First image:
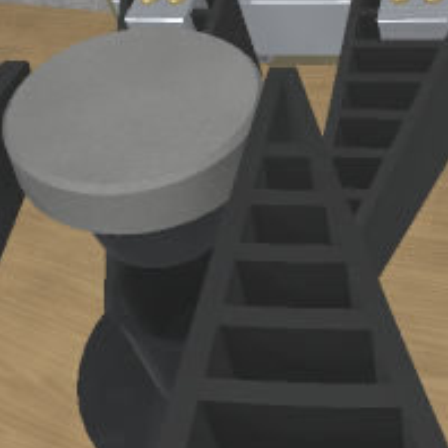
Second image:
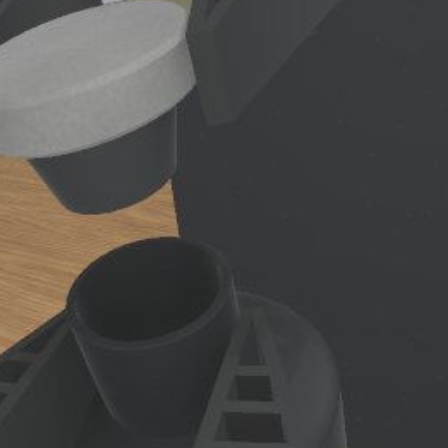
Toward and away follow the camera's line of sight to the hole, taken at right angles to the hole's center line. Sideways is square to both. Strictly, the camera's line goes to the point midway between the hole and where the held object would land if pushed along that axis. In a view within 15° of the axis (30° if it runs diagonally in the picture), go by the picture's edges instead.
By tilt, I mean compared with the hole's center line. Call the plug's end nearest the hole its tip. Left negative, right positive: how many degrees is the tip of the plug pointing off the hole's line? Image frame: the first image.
-5°
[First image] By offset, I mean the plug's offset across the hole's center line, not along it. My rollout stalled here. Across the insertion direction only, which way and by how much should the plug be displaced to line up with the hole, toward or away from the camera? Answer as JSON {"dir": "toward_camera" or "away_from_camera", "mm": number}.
{"dir": "away_from_camera", "mm": 4.5}
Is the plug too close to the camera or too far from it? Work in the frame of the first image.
Too close
